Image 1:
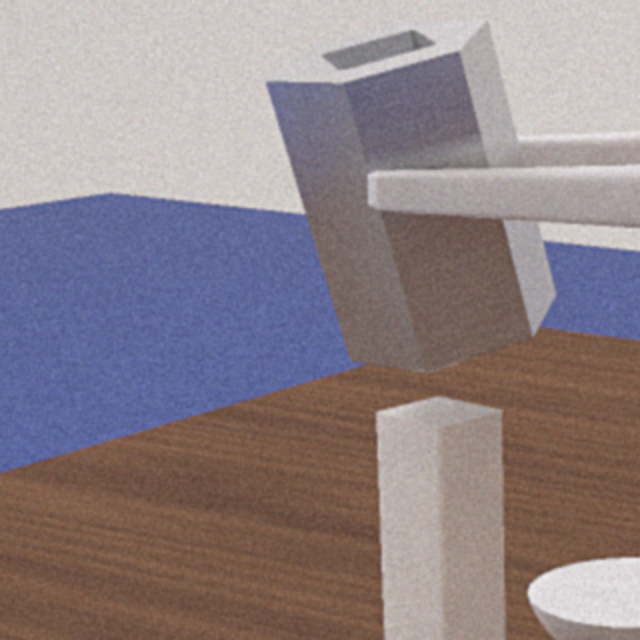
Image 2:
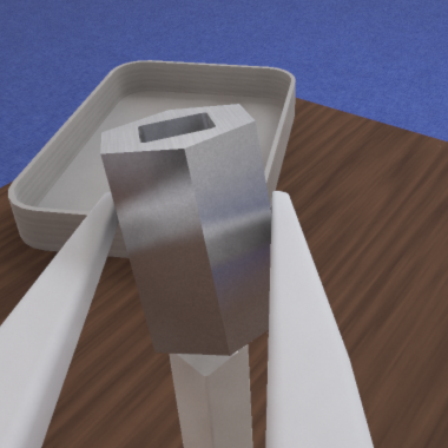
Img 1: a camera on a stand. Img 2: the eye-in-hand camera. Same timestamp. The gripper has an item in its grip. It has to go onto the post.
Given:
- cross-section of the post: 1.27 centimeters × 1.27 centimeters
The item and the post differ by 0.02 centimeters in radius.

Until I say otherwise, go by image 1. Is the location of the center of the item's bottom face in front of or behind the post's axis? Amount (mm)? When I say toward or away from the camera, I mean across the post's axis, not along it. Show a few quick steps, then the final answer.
Image 1: leading end at (455,329), post at (439,411)
Image 2: leading end at (217,315), post at (207,343)
Let g be the gap along the axis, d the offset away from image 1's camera, and s the offset to the right in image 1
s ≈ 2.4 mm
In image 1 it looks 11.4 mm out along the axis: 0.97 g + 0.24 d = 11.4
In image 2 it looks 2.5 mm across the axis (right is positive): 0.99 d - 0.14 s = 2.5
Solving: g = 11.0 mm, d = 2.9 mm
Final answer: 2.9 mm behind

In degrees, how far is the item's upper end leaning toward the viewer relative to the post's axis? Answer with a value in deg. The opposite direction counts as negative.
+8

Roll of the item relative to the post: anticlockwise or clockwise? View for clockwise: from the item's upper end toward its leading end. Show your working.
Across its leading end, its midline runs from (357,360) to (550,298)
Matched to the post, that would run from (385,371) to (520,289)
So it's rolled about 32° clockwise
Final answer: Clockwise

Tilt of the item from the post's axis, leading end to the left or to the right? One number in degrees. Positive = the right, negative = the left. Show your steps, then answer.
Leading end at (455,329)
30 mm back along its center line: (397,121)
If it were straight, that would be at (450,109)
The difference has a component of 52.4 px to the left
At about 7.6 px/mm, that's 52.4 / 7.6 = 6.9 mm
Its upper end leans asin(6.9 / 30) = 13° that way, so its leading end points to the right
Final answer: +13
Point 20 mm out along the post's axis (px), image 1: (435,269)
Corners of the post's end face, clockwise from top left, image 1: (373,412), (438,396), (504,410), (440,427)
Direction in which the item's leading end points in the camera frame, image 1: [0.18, 0.87, 0.46]
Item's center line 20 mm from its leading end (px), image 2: (197,225)
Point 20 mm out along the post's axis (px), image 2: (200,274)
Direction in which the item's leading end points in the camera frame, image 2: [0.15, 0.92, 0.37]
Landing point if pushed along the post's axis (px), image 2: (220,352)
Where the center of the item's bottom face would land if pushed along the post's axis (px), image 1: (457,406)
